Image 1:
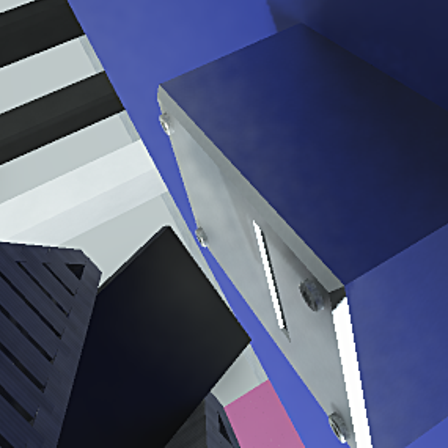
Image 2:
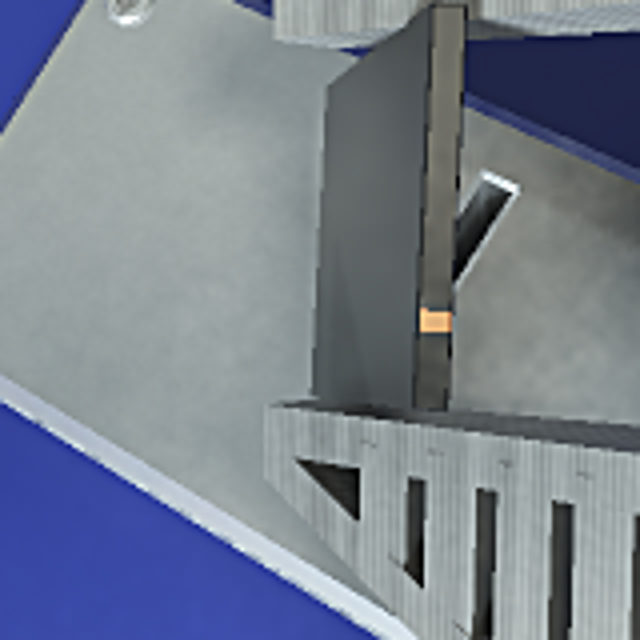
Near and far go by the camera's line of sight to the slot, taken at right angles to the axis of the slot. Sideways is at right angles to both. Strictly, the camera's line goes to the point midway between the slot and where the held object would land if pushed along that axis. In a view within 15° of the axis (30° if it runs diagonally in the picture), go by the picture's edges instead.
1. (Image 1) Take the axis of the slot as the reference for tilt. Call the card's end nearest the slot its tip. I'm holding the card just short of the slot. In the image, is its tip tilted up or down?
Up
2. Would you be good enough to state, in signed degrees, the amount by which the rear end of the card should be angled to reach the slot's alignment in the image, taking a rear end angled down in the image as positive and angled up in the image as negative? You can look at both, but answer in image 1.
-17°
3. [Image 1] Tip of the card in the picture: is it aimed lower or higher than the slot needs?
higher
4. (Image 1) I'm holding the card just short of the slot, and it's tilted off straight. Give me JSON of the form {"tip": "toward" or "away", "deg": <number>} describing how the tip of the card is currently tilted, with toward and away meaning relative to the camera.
{"tip": "away", "deg": 13}
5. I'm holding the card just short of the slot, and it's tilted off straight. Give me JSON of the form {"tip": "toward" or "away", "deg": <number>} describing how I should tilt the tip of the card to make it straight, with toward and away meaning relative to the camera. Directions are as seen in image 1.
{"tip": "toward", "deg": 13}
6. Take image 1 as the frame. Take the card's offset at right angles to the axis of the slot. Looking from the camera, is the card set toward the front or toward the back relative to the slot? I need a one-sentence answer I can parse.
It is set toward the back.
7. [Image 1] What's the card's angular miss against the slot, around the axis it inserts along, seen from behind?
28 degrees counterclockwise
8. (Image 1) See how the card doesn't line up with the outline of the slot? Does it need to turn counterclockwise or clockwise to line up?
clockwise
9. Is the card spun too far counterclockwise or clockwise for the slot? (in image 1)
Counterclockwise
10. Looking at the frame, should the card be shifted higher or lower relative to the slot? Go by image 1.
Lower
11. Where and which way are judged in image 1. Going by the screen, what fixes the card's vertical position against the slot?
Bring it lower
